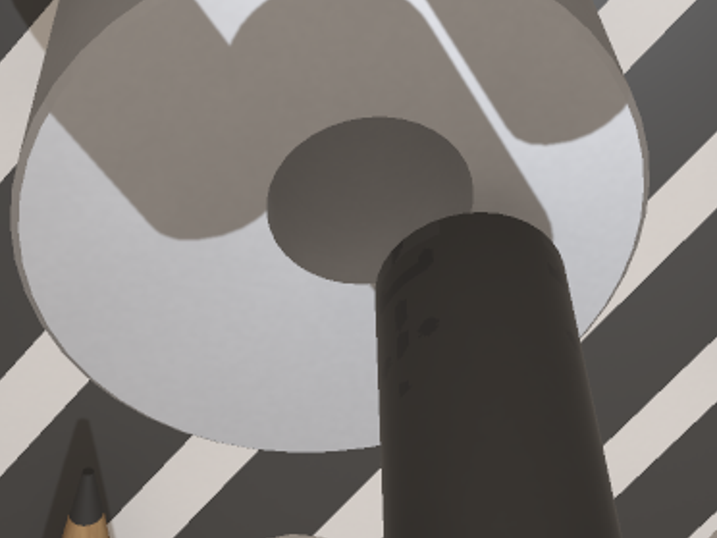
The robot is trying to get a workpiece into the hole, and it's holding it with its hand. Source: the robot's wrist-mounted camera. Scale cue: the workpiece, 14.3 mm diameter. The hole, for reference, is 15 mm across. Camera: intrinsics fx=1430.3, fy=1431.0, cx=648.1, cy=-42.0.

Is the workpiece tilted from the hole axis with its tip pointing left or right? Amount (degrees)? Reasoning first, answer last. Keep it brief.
Tip at (471, 285)
20 mm back along its center line: (497, 495)
If it were straight, that would be at (511, 489)
The difference has a component of 14.6 px left
At about 16.04 px/mm, that's 14.6 / 16.04 = 0.9 mm
Its rear end leans asin(0.9 / 20) = 3° that way, so its tip points right
=> Right, 3 deg

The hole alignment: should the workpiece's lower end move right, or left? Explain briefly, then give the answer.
Tip at (471, 285), hole at (371, 203)
Gap along the axis ≈ 2.6 mm
Pushed straight in, it lands at (466, 263)
Its miss has a component of 84.6 px right
Scale that way ≈ 13.52 px/mm
Offset = 84.6 / 13.52 = 6.3 mm
=> Left

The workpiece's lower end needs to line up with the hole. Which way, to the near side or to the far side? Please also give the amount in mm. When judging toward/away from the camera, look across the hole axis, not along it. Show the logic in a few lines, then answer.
Tip at (471, 285), hole at (371, 203)
Gap along the axis ≈ 2.6 mm
Pushed straight in, it lands at (466, 263)
Its miss has a component of 76.5 px to the far side
Scale that way ≈ 10.63 px/mm
Offset = 76.5 / 10.63 = 7.2 mm
=> Near side, 7.2 mm
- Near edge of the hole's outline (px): (357, 118)
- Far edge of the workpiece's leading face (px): (480, 355)
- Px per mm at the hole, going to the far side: 11.0
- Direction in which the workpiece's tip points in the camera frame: [-0.19, -0.47, 0.86]
